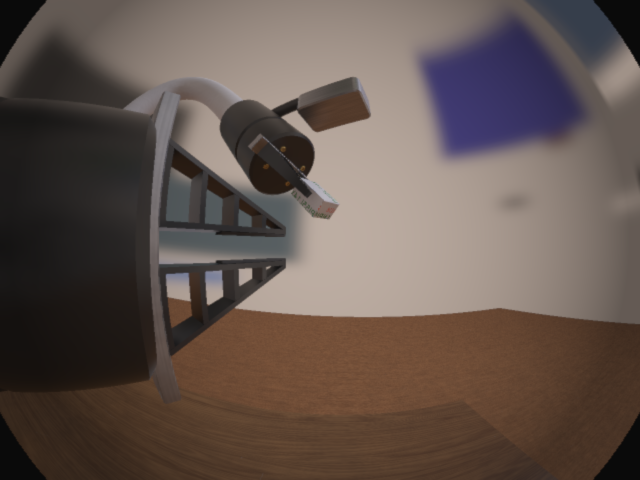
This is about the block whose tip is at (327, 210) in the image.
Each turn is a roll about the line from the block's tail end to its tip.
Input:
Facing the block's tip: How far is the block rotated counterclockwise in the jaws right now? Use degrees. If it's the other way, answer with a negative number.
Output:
19

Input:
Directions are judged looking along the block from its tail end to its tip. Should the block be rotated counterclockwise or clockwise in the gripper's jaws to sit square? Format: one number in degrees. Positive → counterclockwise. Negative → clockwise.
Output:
19

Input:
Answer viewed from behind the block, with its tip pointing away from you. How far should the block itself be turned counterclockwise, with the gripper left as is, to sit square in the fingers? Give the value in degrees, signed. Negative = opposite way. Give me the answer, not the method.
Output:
19
